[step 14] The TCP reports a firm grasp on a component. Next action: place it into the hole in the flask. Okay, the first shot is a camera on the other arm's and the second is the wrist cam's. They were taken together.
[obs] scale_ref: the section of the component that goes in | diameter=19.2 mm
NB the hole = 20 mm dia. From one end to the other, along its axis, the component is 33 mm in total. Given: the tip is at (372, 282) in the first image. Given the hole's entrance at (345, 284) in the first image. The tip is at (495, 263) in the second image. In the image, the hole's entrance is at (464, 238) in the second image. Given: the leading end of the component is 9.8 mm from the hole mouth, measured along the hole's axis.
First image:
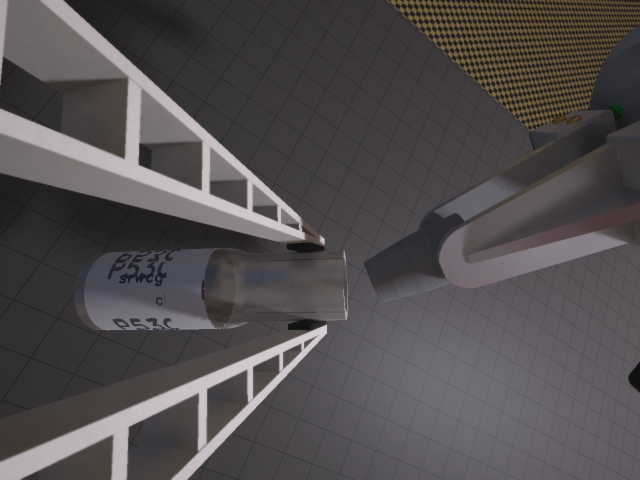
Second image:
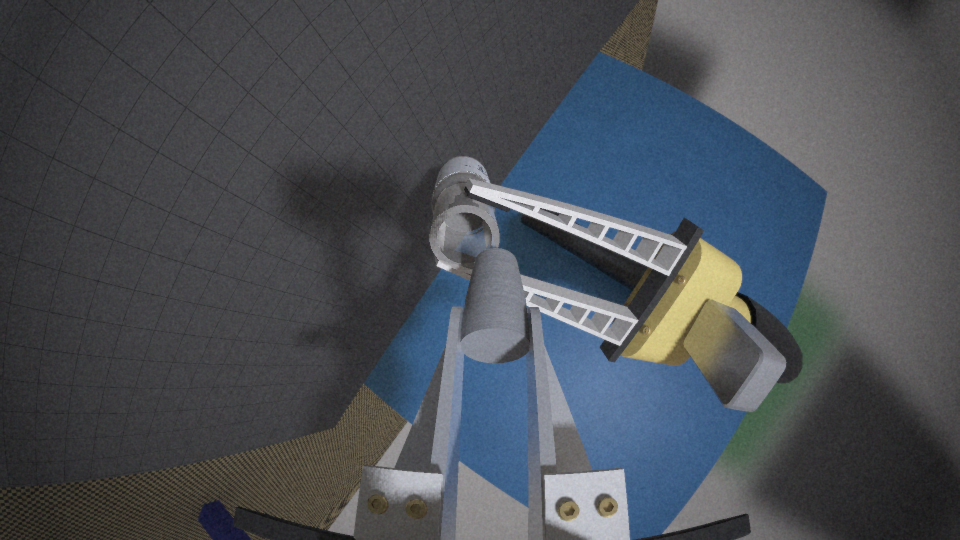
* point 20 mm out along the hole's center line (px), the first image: (400, 283)
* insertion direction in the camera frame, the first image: [-0.99, 0.04, 0.12]
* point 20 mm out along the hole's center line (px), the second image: (465, 262)
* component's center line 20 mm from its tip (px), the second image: (495, 310)
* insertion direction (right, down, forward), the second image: [-0.05, -0.45, 0.89]
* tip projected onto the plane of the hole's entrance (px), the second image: (493, 251)
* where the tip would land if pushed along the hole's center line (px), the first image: (343, 283)

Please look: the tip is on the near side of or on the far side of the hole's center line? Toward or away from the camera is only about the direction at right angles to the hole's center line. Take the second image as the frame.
far side

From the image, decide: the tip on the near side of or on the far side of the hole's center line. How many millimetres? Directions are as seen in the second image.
7 mm to the far side

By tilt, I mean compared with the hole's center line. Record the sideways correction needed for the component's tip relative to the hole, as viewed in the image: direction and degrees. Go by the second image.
Left, 7°

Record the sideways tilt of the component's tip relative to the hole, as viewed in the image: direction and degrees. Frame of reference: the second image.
Right, 7°

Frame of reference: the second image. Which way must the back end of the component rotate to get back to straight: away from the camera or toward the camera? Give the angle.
Toward the camera, 21°

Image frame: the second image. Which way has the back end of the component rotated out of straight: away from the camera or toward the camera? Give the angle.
Away from the camera, 21°
